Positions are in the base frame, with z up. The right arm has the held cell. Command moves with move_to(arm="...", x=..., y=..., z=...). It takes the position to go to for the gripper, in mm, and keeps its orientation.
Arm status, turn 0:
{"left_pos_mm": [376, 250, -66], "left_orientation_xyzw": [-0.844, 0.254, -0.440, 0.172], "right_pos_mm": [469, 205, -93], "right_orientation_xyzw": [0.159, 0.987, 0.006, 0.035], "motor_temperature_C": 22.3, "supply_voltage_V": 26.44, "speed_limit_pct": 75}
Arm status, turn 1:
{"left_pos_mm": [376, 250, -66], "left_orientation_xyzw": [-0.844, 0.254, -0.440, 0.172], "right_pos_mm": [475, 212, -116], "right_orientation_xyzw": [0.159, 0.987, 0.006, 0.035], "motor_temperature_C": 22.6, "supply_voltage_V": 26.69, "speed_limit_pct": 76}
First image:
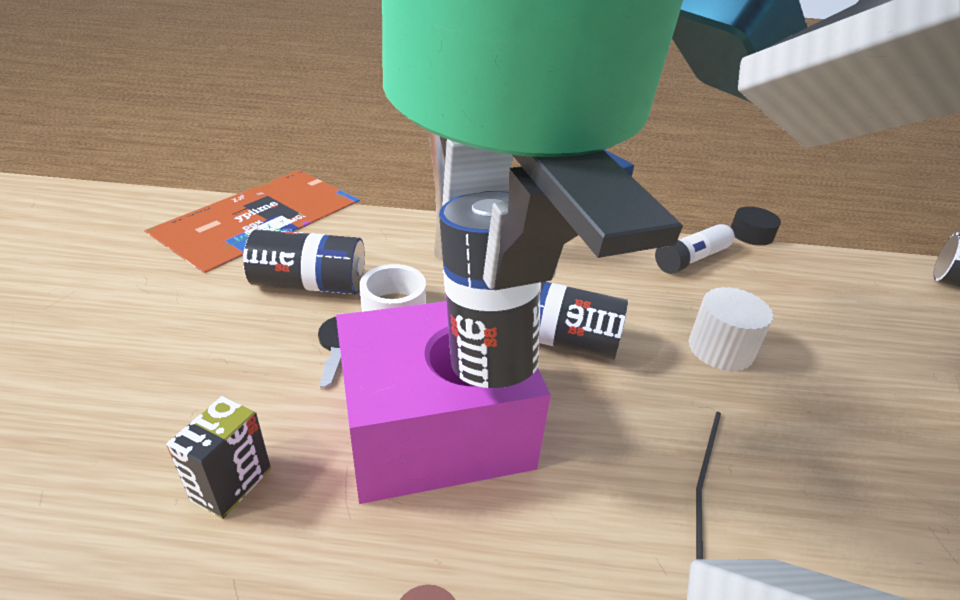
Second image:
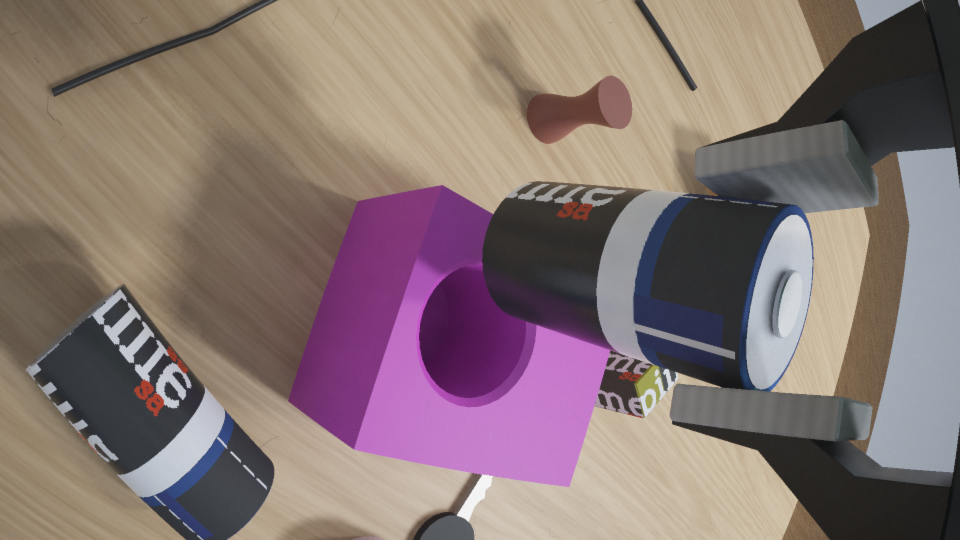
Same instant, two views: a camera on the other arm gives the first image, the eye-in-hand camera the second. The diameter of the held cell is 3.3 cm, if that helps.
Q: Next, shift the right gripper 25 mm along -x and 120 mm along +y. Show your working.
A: Now at [475, 212, -116]
Move by [-25, 120, 0]
x: 475 - 25 = 450
y: 212 + 120 = 332
z: -116 + 0 = -116
Answer: move_to(arm="right", x=450, y=332, z=-116)
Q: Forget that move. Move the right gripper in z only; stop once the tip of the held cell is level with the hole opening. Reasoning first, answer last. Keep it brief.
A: Now at [475, 212, -116]
Move by [0, 0, -15]
x: 475 + 0 = 475
y: 212 + 0 = 212
z: -116 - 15 = -131
Answer: move_to(arm="right", x=475, y=212, z=-131)
